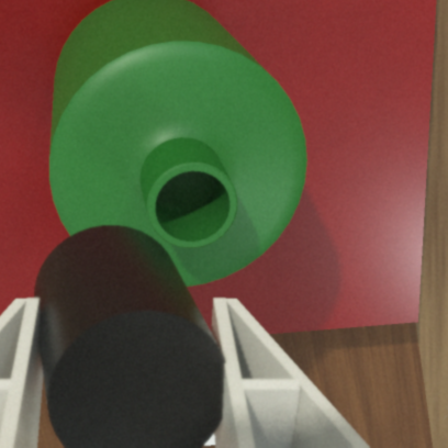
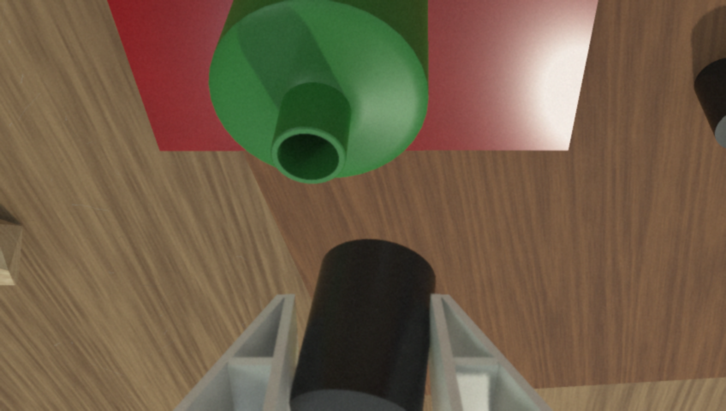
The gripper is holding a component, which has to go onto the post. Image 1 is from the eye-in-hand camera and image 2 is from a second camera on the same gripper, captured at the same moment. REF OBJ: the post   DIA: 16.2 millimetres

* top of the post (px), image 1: (192,206)
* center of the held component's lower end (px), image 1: (107,293)
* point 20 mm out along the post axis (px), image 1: (209,252)
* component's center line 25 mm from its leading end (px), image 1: (135,380)
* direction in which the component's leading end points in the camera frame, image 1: [-0.15, -0.29, 0.94]
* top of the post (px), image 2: (308,157)
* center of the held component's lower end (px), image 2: (378,275)
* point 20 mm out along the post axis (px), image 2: (296,226)
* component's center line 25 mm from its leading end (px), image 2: (356,403)
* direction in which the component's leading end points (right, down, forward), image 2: [0.15, -0.73, 0.66]
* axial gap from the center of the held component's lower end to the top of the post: 32 mm
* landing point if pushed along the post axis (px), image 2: (385,157)
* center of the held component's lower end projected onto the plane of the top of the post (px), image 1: (99,213)
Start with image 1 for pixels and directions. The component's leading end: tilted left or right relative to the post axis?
left
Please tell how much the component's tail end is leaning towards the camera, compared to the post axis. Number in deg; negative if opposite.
0.9
